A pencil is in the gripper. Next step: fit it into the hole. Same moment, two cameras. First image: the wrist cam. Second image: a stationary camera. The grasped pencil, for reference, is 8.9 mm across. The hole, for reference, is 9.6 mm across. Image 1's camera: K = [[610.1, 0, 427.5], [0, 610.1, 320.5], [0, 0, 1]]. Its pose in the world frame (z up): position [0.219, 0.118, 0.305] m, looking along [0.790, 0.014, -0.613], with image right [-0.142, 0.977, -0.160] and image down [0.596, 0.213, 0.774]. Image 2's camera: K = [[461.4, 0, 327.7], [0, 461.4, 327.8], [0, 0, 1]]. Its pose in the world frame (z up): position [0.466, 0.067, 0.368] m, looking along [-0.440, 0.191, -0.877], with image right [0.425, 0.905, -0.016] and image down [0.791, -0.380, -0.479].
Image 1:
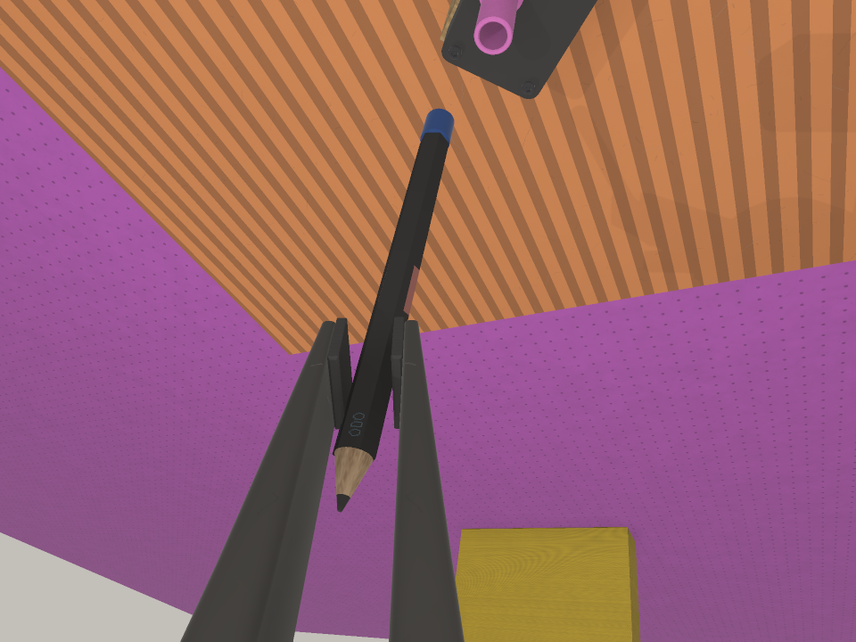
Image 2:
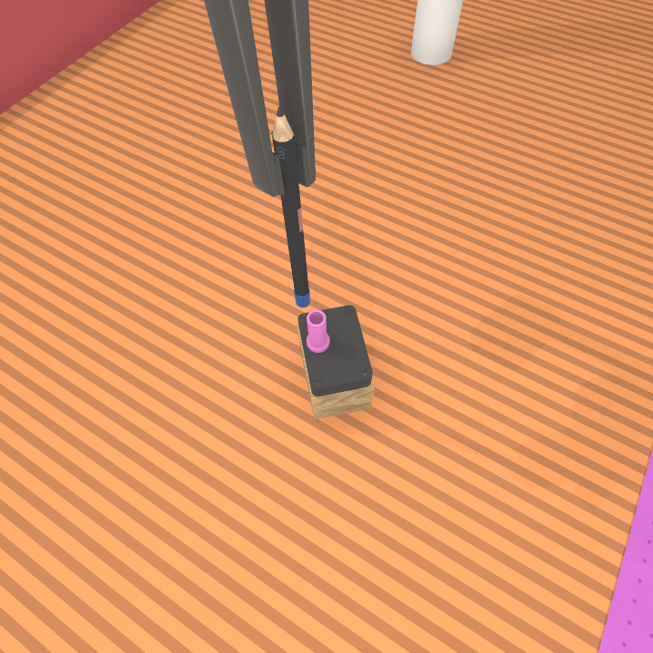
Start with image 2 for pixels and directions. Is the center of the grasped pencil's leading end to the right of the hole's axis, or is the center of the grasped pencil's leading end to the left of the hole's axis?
Left
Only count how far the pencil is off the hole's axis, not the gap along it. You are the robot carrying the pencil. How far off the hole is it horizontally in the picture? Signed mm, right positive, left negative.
-7.2 mm
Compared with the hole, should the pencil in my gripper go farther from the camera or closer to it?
It should go farther from the camera.
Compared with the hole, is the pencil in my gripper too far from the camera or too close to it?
It's too close to the camera.
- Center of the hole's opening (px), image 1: [493, 36]
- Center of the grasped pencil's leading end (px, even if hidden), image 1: [440, 119]
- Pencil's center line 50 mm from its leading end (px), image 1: [412, 229]
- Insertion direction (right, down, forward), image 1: [0.16, -0.77, 0.61]
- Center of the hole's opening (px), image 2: [316, 317]
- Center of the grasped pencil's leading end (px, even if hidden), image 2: [303, 302]
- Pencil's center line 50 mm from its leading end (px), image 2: [296, 247]
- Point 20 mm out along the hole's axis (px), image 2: [315, 301]
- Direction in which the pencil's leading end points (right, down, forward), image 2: [0.02, 0.48, 0.88]
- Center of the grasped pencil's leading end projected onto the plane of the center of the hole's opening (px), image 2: [307, 334]
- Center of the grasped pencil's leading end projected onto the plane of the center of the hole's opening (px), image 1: [457, 54]
